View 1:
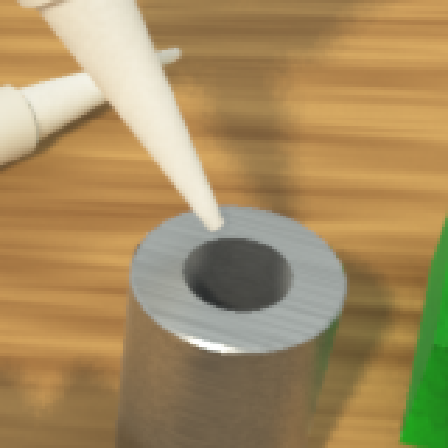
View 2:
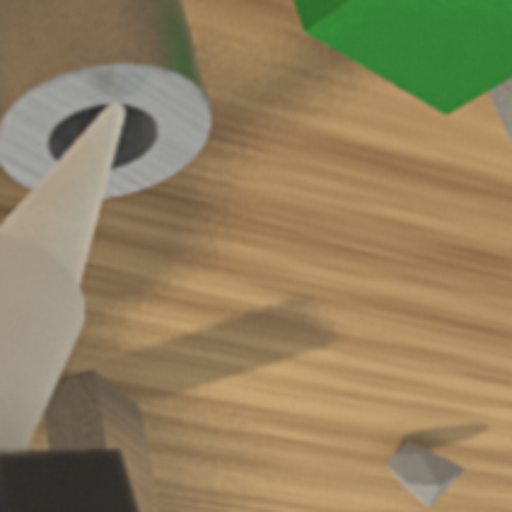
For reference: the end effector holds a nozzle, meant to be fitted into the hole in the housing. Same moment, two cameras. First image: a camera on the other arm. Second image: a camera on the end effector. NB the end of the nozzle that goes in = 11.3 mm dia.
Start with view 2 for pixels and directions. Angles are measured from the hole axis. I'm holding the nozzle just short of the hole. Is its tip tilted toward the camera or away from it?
Away from the camera.

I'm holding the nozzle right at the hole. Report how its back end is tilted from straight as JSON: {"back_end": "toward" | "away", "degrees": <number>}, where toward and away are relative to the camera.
{"back_end": "toward", "degrees": 26.8}

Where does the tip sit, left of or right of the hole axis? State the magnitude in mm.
2.3 mm right

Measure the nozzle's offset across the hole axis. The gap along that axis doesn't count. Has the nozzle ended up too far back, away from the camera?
No

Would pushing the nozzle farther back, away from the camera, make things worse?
No

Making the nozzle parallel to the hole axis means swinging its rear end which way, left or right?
right

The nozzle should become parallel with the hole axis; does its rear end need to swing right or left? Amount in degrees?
19.2 deg right
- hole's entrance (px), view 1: (237, 273)
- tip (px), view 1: (216, 225)
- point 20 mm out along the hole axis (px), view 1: (258, 150)
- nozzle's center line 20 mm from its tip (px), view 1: (147, 105)
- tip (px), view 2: (115, 111)
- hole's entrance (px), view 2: (102, 138)
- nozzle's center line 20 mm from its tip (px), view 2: (71, 193)
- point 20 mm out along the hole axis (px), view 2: (127, 269)
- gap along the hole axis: 1.9 mm
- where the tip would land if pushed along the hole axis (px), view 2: (113, 99)
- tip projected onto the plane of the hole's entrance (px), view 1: (214, 235)
